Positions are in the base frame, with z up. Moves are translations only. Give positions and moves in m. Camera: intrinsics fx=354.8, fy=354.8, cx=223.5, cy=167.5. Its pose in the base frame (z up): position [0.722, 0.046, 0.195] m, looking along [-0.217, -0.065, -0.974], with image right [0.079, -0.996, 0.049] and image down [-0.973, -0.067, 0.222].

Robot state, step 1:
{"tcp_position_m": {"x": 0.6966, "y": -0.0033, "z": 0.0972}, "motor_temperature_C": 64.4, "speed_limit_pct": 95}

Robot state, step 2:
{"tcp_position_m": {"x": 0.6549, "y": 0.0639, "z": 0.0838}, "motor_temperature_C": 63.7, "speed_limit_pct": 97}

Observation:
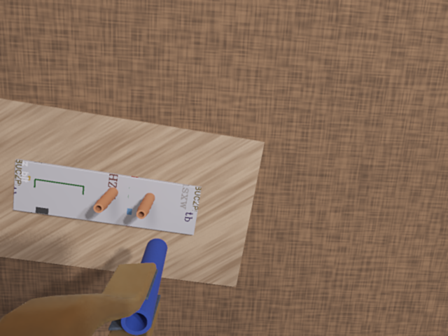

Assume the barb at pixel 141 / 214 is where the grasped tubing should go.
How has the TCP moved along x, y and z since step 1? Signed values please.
{"x": -0.0417, "y": 0.0672, "z": -0.0134}
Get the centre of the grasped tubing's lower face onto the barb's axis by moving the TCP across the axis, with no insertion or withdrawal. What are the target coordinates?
{"x": 0.6590, "y": 0.0750, "z": 0.0838}
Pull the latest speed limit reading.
97%
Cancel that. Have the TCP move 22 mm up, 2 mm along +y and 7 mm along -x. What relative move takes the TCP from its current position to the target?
{"x": -0.0070, "y": 0.0020, "z": 0.0220}
